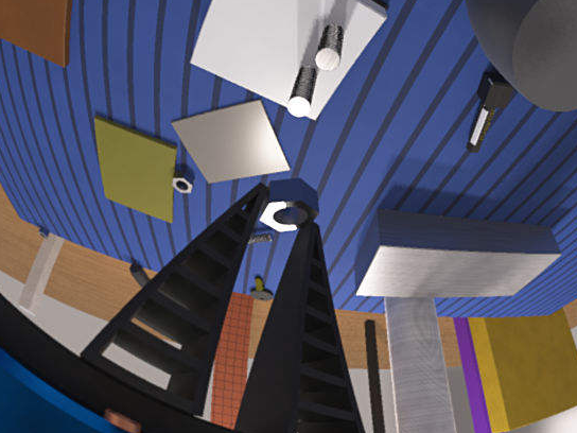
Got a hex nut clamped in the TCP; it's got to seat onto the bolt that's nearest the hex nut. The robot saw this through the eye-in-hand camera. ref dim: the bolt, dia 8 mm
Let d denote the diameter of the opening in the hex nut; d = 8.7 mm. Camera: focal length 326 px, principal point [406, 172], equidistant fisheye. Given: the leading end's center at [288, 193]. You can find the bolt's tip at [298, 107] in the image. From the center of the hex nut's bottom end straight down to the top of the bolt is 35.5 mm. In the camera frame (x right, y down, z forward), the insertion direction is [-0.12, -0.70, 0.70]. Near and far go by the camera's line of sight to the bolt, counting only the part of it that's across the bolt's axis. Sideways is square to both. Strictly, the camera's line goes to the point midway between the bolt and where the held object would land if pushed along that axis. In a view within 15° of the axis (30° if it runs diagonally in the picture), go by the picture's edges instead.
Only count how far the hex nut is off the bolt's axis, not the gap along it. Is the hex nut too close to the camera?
No.
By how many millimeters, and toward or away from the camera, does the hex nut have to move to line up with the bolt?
2 mm toward the camera.
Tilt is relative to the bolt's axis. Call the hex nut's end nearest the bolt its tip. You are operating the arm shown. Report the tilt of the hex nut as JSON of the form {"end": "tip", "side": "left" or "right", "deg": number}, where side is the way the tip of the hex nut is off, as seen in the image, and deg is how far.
{"end": "tip", "side": "left", "deg": 10}
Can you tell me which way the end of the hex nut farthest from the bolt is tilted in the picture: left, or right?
Right
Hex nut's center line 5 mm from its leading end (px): [289, 210]
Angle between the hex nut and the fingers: 20°
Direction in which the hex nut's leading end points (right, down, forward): [-0.24, -0.78, 0.58]
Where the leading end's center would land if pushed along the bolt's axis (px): [304, 113]
